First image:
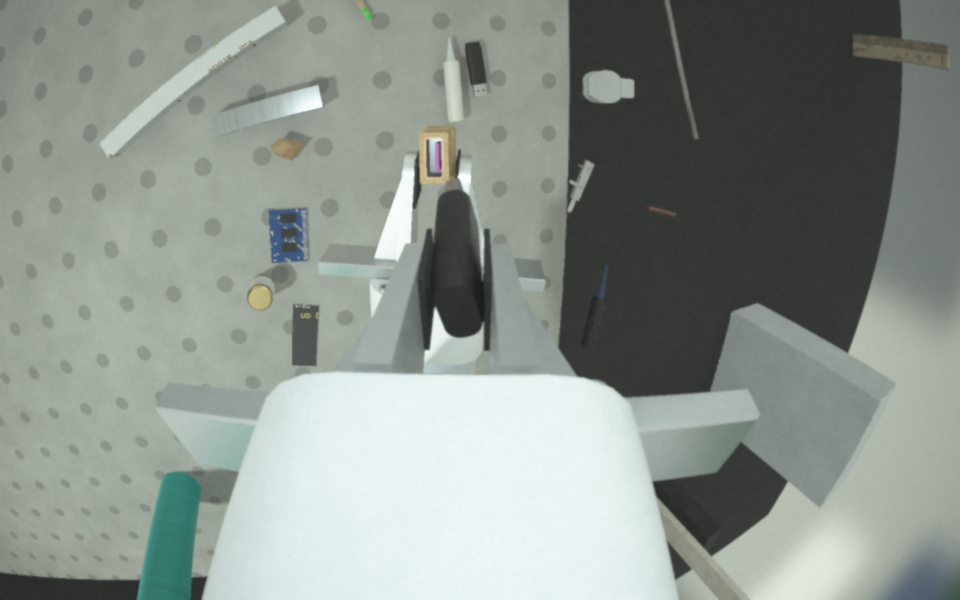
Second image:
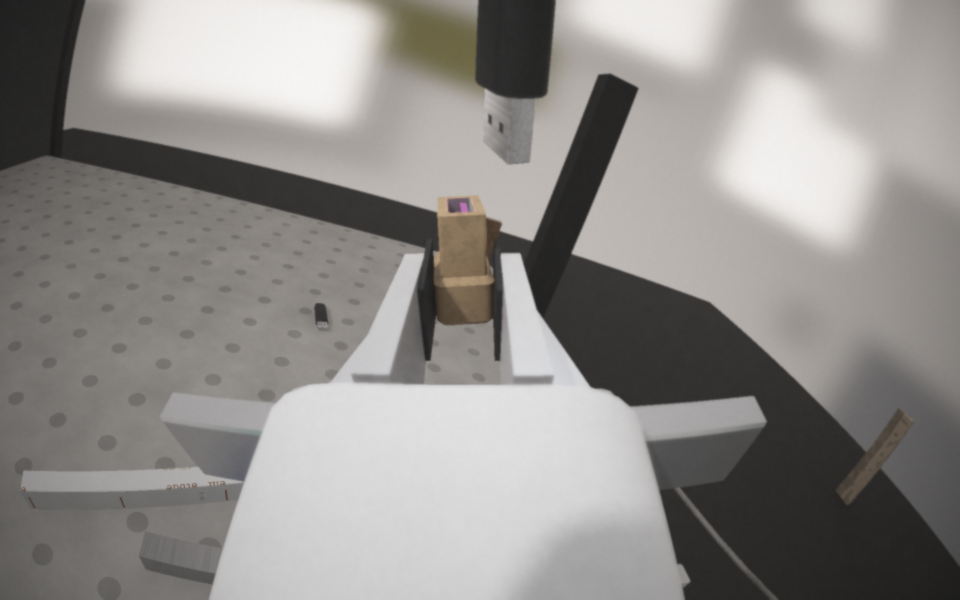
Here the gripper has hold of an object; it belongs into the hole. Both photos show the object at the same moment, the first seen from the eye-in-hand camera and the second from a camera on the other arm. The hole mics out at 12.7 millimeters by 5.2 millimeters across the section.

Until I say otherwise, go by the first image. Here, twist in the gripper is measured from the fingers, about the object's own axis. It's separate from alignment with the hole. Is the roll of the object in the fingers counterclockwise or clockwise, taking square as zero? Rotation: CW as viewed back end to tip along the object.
Counterclockwise
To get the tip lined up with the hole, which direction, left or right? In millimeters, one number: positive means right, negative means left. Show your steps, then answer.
Tip at (458, 196), hole at (434, 158)
Gap along the axis ≈ 12.3 mm
Pushed straight in, it lands at (459, 189)
Its miss has a component of 24.7 px right
Scale that way ≈ 3.08 px/mm
Offset = 24.7 / 3.08 = 8.0 mm
So: -8.0
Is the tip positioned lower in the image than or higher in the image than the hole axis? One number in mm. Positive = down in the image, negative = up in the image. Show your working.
Tip at (458, 196), hole at (434, 158)
Gap along the axis ≈ 12.3 mm
Pushed straight in, it lands at (459, 189)
Its miss has a component of 32.0 px down in the image
Scale that way ≈ 3.02 px/mm
Offset = 32.0 / 3.02 = 10.6 mm
So: +10.6
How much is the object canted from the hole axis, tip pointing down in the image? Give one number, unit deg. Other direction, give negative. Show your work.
Tip at (458, 196)
50 mm back along its center line: (458, 301)
If it were straight, that would be at (448, 247)
The difference has a component of 56.3 px down in the image
At about 4.76 px/mm, that's 56.3 / 4.76 = 11.8 mm
Its back end leans asin(11.8 / 50) = 14° that way, so its tip points up in the image
So: -14
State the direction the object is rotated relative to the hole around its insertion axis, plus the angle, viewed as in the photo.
counterclockwise, 15°
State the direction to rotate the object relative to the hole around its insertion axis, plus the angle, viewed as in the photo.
clockwise, 15°
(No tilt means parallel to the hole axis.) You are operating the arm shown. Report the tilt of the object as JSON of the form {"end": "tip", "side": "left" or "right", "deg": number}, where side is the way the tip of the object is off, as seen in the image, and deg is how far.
{"end": "tip", "side": "left", "deg": 2}
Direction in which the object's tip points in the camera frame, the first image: [-0.04, -0.62, 0.78]
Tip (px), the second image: (505, 152)
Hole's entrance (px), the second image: (459, 204)
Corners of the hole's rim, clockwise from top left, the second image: (446, 198), (469, 197), (474, 212), (448, 213)
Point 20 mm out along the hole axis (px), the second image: (456, 110)
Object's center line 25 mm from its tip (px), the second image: (514, 15)
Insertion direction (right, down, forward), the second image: [0.02, 0.89, 0.45]
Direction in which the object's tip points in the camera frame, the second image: [-0.04, 0.76, 0.64]
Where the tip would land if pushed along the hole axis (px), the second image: (505, 216)
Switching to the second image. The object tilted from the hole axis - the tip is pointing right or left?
Left
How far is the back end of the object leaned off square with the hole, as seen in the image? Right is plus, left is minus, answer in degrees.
3°
